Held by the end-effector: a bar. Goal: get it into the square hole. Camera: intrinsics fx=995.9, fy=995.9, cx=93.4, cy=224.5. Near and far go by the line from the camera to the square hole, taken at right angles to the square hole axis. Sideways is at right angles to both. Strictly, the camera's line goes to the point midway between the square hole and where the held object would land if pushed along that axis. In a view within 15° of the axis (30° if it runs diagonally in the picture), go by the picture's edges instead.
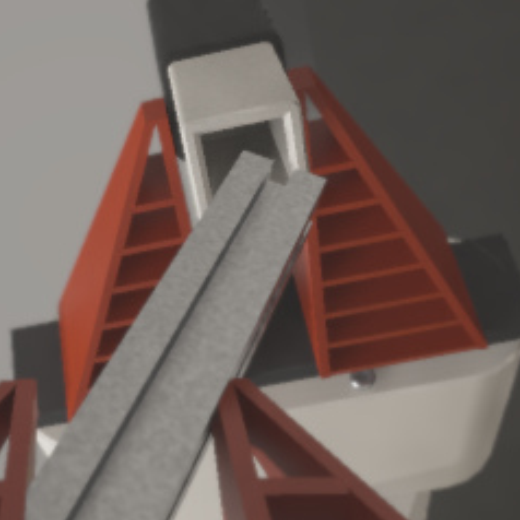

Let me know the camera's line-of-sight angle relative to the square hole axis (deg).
28
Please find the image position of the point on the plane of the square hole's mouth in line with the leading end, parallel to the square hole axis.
(264, 169)
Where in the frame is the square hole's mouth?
(248, 165)
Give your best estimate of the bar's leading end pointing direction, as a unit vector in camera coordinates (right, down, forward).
[0.42, -0.54, 0.73]
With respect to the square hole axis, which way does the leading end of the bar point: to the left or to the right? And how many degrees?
26° right
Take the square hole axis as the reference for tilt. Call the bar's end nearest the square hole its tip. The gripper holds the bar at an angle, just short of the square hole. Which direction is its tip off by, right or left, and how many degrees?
Right, 26 degrees
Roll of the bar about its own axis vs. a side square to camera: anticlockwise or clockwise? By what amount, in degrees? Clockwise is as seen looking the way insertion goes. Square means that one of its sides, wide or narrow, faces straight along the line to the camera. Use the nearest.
10° anticlockwise
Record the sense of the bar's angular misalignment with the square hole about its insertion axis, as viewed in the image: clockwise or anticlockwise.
clockwise
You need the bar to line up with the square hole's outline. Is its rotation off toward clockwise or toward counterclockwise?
It's off toward clockwise.
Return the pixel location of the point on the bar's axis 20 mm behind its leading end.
(219, 299)
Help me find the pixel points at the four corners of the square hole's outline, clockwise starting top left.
(200, 137), (284, 119), (295, 192), (214, 209)
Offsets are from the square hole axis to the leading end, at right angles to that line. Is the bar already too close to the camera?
No
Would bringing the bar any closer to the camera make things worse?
No
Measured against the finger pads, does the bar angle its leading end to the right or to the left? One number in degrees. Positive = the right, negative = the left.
25
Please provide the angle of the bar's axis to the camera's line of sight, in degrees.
36
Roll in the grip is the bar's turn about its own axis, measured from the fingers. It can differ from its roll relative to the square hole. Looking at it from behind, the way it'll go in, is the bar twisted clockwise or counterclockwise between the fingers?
clockwise
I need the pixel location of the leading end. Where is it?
(274, 198)
